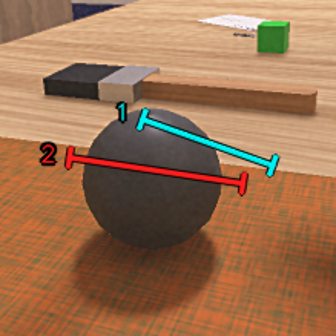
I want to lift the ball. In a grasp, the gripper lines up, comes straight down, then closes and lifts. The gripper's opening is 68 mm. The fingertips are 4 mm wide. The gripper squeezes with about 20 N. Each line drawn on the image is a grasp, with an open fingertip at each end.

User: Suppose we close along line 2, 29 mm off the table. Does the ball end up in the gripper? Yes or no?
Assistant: Yes
